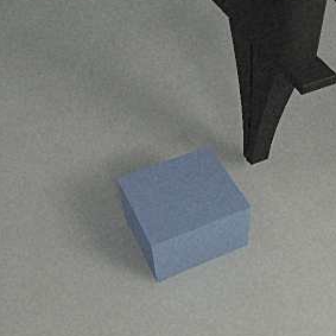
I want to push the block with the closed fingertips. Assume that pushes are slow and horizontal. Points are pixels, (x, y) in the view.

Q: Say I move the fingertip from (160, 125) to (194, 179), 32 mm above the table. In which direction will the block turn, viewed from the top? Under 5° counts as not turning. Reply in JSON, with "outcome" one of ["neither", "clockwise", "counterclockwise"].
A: {"outcome": "clockwise"}
